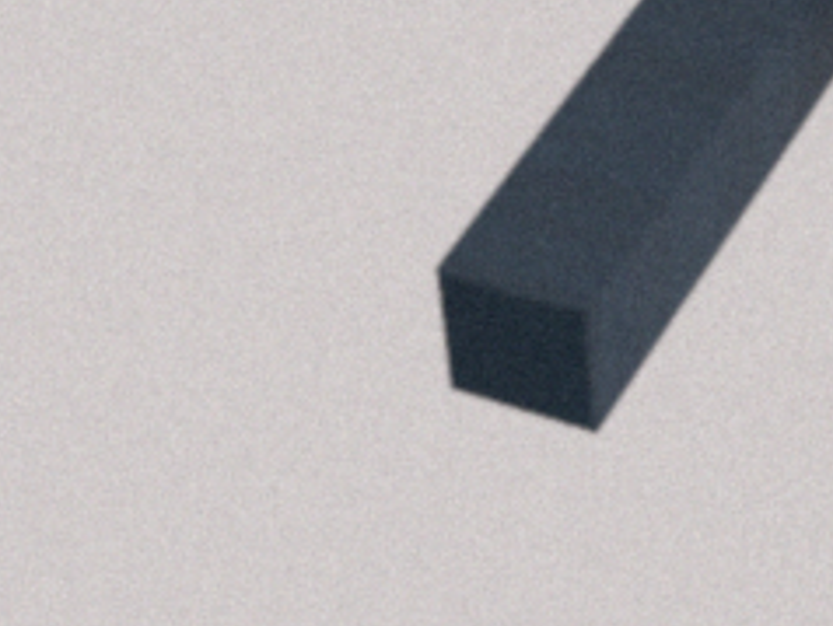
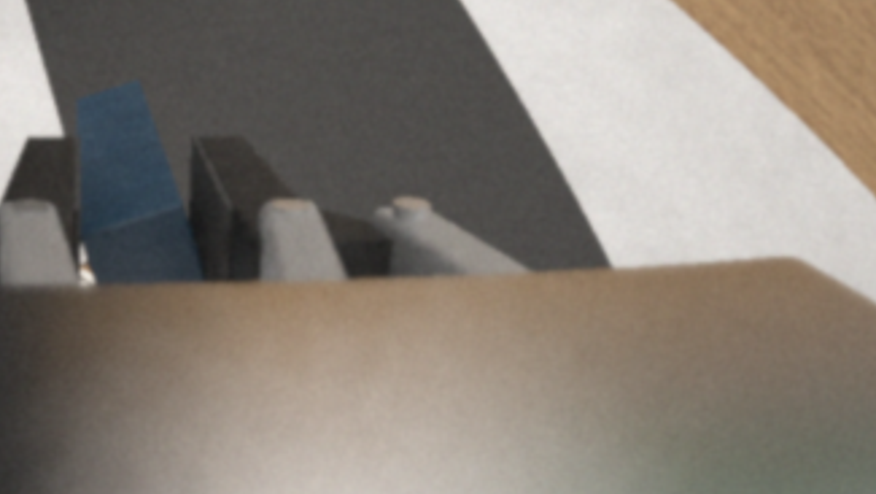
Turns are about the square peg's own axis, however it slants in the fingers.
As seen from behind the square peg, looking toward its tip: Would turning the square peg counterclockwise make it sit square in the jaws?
No
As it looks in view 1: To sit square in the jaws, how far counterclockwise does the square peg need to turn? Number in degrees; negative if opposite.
18
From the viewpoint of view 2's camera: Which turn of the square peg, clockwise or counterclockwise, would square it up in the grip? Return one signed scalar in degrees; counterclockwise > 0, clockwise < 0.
-18
